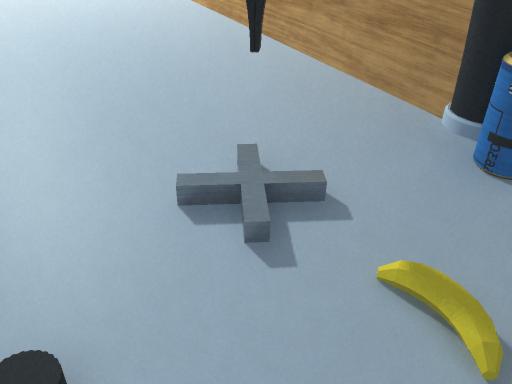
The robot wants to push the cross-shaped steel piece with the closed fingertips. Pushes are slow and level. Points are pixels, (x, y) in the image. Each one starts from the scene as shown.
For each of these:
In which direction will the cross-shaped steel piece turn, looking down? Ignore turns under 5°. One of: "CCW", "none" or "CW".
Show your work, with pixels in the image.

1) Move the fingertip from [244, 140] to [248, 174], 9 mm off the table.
Center of mass: [251, 187]
Looking along the push, its line passes 1 mm right of the center of mass.
That leaves almost no lever to turn it.
Answer: none

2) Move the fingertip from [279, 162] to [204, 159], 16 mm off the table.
Center of mass: [251, 187]
Looking along the push, its line passes 44 mm right of the center of mass.
Pushing on the right turns it counterclockwise.
Answer: CCW

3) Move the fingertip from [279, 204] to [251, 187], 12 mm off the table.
Center of mass: [251, 187]
The line of the push goes through the center of mass.
That leaves almost no lever to turn it.
Answer: none

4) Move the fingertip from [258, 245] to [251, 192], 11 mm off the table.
Center of mass: [251, 187]
The line of the push goes through the center of mass.
That leaves almost no lever to turn it.
Answer: none

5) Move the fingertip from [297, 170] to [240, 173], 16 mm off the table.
Center of mass: [251, 187]
Looking along the push, its line passes 21 mm right of the center of mass.
Pushing on the right turns it counterclockwise.
Answer: CCW

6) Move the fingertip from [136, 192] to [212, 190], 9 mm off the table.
Center of mass: [251, 187]
The line of the push goes through the center of mass.
That leaves almost no lever to turn it.
Answer: none

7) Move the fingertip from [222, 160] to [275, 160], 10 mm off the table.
Center of mass: [251, 187]
Looking along the push, its line passes 57 mm left of the center of mass.
Pushing on the left turns it clockwise.
Answer: CW

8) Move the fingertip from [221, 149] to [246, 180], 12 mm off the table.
Center of mass: [251, 187]
Looking along the push, its line passes 1 mm right of the center of mass.
The fingertip meets that side 70° from head-on, so it slides along it, and the force ends up left of the center of mass.
That turns it clockwise.
Answer: CW
